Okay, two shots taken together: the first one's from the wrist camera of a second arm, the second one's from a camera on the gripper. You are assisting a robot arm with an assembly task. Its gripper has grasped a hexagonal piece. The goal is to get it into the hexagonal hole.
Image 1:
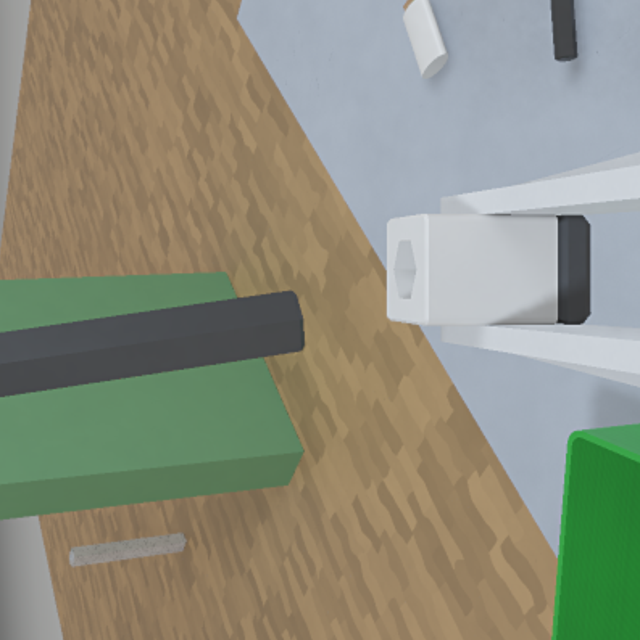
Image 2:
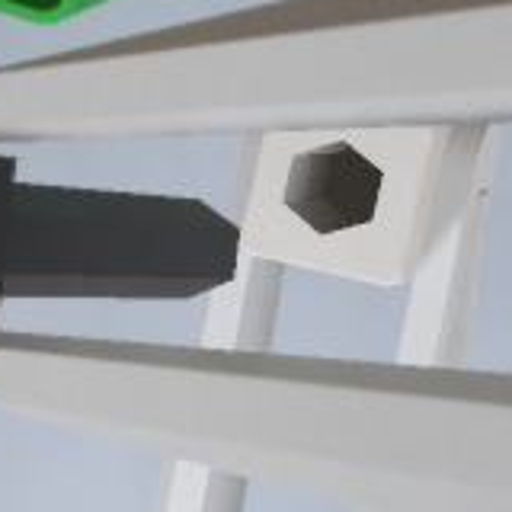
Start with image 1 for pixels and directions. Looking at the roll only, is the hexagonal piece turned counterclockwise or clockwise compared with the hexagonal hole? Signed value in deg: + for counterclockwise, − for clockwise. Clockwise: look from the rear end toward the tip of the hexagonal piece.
7
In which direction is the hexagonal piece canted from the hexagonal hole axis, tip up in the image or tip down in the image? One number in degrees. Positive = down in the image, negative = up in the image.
-8
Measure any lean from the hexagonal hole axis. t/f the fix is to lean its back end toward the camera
true
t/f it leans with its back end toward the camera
false
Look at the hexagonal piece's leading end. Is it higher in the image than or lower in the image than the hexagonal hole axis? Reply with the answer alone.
lower
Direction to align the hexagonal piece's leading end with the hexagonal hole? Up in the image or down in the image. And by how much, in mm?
up, 6.9 mm
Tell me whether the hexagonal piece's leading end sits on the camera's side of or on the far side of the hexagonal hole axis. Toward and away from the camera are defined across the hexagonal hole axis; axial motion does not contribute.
camera's side
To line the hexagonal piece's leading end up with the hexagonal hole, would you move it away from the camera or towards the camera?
away
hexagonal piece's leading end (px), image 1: (298, 321)
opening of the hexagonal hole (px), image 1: (404, 269)
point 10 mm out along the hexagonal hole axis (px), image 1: (335, 269)
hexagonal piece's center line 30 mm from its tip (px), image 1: (68, 355)
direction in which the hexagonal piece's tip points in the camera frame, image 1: [0.98, -0.14, 0.11]
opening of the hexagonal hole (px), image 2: (332, 187)
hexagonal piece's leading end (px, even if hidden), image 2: (196, 249)
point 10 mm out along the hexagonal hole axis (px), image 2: (308, 190)
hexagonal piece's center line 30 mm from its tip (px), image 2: (46, 241)
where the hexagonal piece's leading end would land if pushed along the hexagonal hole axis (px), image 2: (243, 241)
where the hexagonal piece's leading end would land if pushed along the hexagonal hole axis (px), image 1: (422, 320)
